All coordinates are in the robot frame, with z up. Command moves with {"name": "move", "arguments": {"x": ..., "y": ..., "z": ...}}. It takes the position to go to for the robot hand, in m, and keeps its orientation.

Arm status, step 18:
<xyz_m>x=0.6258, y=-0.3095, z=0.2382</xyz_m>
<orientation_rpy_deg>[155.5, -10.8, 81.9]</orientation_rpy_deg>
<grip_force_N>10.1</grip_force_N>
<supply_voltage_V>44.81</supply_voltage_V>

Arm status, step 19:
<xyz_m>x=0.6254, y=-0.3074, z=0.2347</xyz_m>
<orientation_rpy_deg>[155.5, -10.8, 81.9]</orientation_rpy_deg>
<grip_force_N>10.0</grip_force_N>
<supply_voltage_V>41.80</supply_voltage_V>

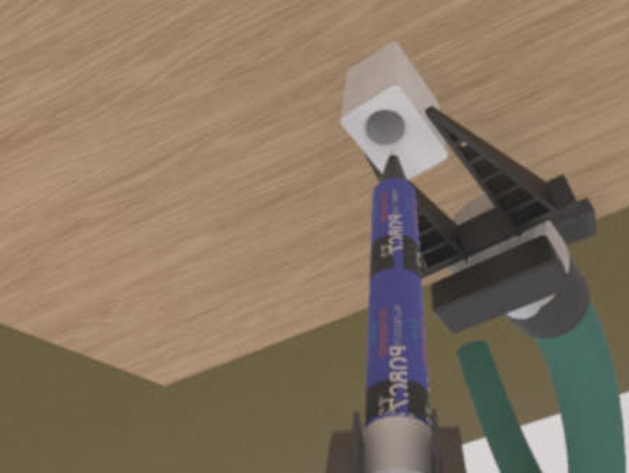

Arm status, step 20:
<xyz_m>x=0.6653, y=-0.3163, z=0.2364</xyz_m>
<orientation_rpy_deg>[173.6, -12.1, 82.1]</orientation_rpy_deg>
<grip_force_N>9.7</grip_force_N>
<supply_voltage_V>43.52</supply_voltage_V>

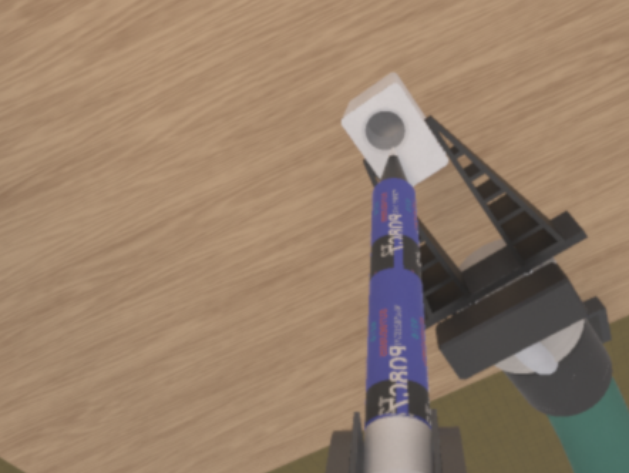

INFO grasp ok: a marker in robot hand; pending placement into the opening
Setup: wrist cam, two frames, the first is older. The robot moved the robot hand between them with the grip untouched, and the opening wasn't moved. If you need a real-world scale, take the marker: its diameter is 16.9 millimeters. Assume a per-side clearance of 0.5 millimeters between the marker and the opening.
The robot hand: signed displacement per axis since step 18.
x=0.0395, y=-0.0068, z=-0.0018
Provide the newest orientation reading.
[173.6, -12.1, 82.1]
